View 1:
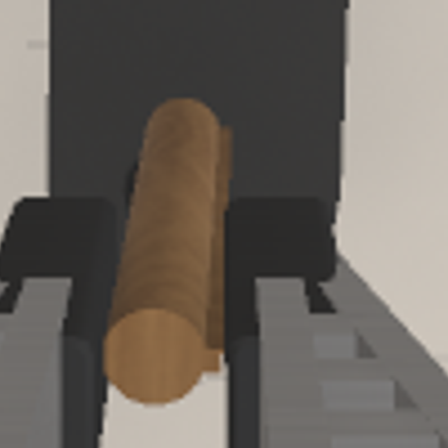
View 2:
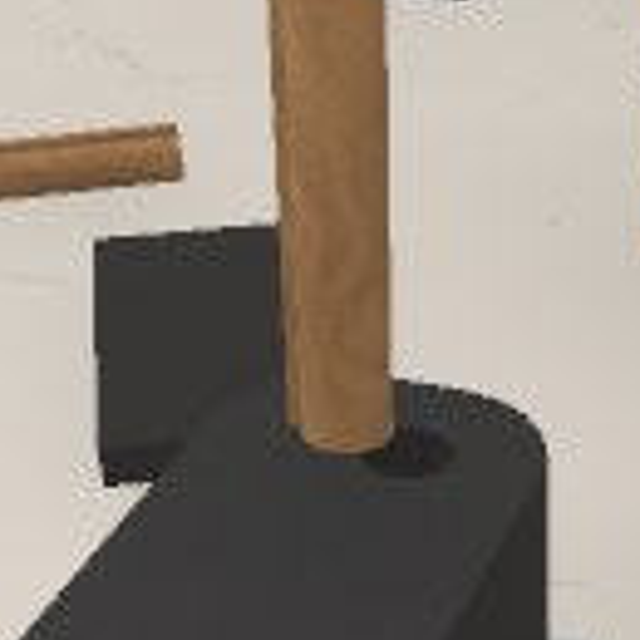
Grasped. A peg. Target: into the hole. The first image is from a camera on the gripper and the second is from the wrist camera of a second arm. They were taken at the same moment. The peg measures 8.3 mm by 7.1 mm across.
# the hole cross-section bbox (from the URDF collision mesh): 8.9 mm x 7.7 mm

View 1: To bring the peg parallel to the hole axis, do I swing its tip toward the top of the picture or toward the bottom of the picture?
down
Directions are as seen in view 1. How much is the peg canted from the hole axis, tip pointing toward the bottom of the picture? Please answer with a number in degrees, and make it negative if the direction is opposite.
-4
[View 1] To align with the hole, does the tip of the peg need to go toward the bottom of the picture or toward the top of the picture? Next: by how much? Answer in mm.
7.4 mm down
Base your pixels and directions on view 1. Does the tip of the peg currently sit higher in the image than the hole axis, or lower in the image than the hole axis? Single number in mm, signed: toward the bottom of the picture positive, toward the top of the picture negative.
-7.4
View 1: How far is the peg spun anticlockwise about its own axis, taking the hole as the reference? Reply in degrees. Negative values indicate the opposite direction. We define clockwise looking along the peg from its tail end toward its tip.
-2
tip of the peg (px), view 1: (182, 133)
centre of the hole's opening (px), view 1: (161, 192)
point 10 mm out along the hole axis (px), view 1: (158, 218)
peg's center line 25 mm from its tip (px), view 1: (171, 218)
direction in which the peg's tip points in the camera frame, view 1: [0.02, -0.22, 0.98]
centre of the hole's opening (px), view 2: (409, 449)
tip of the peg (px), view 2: (347, 430)
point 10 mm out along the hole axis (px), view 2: (403, 343)
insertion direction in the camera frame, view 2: [0.00, 0.75, 0.66]
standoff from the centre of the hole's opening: 6.0 mm
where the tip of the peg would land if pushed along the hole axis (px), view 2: (352, 493)
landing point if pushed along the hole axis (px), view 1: (183, 120)
